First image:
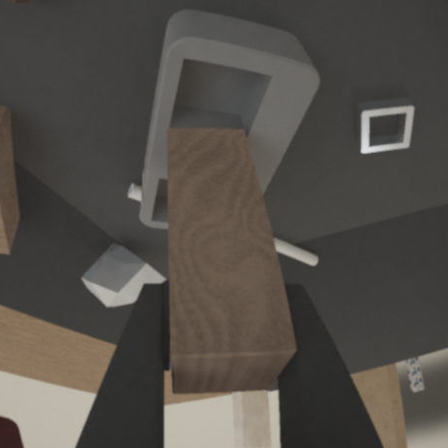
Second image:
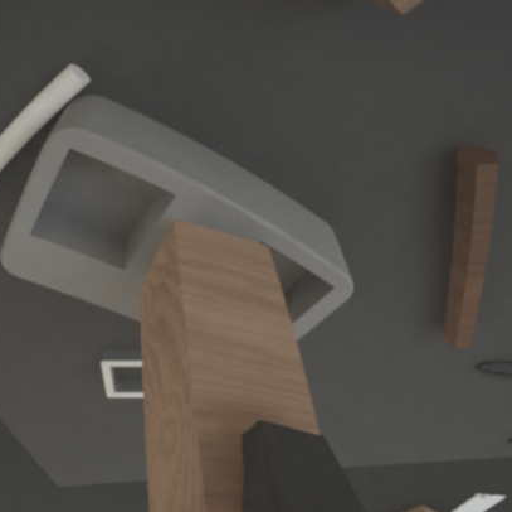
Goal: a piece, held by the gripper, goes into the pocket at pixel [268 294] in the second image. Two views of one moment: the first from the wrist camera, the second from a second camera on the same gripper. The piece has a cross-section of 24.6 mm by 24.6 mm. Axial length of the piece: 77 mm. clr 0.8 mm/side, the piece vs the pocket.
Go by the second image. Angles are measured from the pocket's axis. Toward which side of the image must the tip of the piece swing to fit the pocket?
Right

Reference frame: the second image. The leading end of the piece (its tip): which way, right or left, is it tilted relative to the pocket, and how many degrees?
Left, 4°

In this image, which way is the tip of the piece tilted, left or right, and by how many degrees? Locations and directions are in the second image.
Left, 4 degrees

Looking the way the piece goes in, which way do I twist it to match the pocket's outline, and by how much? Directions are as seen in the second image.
Clockwise, 10°

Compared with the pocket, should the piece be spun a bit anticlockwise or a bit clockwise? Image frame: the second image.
clockwise

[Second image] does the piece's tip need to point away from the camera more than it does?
yes

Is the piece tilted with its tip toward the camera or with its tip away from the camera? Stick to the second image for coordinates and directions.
It's tilted 4° with its tip toward the camera.

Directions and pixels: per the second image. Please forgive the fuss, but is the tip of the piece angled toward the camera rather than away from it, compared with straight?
Yes

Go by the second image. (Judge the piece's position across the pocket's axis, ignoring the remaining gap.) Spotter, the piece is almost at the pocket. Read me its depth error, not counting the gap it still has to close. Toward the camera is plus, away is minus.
+14.2 mm

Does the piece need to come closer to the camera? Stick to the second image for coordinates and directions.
No.

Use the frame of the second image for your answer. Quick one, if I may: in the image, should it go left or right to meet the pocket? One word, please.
right

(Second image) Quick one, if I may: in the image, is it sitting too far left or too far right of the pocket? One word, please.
left

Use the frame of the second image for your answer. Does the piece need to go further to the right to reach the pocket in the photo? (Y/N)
Y
